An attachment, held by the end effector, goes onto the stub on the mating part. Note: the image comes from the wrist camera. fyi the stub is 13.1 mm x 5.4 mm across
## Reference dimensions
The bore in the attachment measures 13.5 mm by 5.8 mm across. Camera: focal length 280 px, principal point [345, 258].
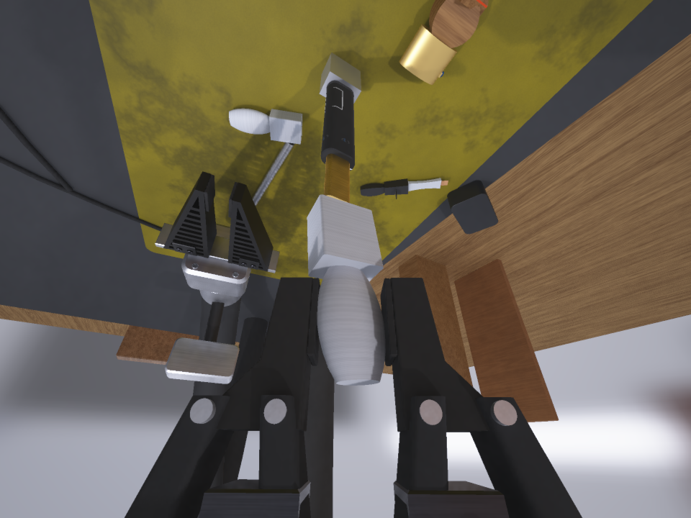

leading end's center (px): [339, 214]
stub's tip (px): [336, 202]
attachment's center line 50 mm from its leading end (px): [355, 356]
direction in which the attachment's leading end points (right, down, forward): [-0.09, -0.82, 0.57]

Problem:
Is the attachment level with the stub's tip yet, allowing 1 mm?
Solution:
no
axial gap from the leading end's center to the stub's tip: 0.0245 m
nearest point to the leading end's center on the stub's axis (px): [335, 245]
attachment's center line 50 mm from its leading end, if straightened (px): [336, 358]
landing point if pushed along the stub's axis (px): [340, 168]

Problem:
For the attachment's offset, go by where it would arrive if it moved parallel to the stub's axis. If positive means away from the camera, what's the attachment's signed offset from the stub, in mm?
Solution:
-18.9 mm

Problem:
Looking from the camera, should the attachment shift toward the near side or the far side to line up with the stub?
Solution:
Far side

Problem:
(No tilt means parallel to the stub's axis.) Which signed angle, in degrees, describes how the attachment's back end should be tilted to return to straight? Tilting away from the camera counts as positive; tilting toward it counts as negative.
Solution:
+1.6°

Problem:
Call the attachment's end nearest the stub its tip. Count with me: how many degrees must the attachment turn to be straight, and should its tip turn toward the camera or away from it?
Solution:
1.6 degrees, toward the camera.

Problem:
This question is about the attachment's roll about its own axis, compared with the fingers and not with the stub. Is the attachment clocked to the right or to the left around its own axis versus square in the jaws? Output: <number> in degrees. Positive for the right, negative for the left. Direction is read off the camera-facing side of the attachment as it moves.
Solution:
27.7

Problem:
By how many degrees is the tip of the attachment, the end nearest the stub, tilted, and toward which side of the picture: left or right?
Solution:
5.7° to the left

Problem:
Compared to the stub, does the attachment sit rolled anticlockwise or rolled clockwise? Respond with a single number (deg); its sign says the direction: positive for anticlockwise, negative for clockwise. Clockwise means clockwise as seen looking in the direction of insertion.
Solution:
2.1

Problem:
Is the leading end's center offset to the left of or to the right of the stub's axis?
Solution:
right

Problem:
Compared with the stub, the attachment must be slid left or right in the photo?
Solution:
Left

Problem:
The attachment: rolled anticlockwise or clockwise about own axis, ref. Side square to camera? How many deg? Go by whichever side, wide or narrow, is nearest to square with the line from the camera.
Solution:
clockwise, 31.2 deg
